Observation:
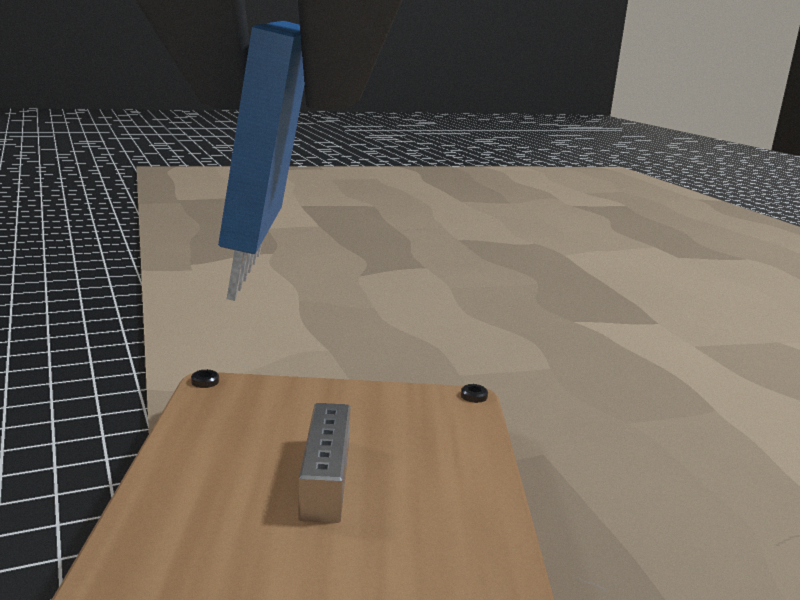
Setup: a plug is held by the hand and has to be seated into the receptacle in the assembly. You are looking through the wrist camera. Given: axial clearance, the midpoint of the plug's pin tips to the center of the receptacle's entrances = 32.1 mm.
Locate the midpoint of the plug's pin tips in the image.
(244, 275)

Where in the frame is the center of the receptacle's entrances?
(327, 436)

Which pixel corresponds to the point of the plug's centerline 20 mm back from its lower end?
(269, 128)

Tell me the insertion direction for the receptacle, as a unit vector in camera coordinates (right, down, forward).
[-0.06, 0.94, 0.35]

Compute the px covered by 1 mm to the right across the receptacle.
6.0

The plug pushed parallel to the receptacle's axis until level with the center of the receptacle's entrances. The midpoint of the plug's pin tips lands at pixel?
(246, 479)

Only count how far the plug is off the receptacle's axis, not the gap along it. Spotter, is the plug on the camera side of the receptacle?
Yes

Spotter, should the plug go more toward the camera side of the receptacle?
No

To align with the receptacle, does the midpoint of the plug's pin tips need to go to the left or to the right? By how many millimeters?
12.5 mm right

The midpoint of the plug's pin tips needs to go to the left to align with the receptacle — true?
No

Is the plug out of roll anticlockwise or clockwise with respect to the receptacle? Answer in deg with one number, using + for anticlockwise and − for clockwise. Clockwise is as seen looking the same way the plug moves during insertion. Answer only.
0

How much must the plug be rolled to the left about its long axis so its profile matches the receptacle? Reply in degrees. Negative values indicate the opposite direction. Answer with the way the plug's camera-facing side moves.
0

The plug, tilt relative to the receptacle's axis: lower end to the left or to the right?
Left

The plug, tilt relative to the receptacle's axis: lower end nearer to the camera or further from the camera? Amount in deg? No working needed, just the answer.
2° further
